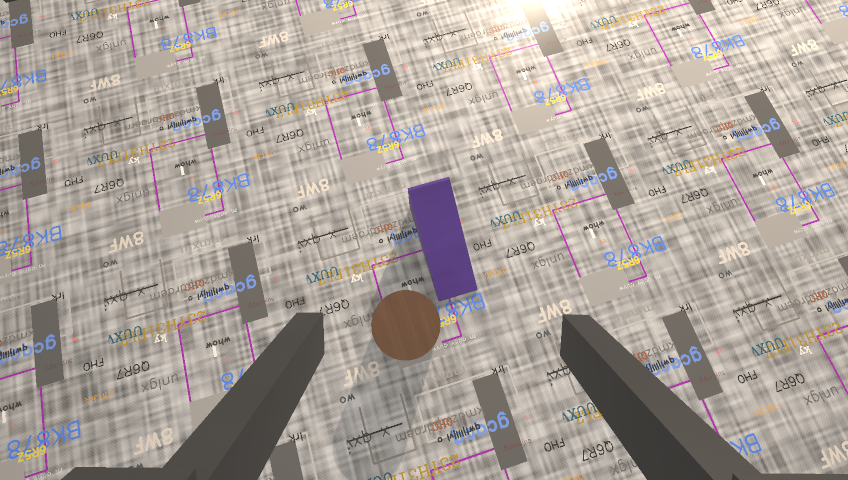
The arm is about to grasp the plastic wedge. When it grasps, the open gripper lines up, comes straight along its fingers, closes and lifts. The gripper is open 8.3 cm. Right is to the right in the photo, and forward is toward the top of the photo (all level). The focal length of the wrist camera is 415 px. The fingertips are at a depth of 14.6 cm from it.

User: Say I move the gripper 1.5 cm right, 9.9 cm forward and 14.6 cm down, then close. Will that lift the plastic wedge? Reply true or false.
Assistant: true

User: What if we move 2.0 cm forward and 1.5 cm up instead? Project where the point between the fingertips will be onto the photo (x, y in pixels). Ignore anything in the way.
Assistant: [443, 269]

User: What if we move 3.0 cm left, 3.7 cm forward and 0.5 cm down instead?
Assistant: [362, 236]

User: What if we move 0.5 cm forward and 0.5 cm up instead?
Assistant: [442, 316]
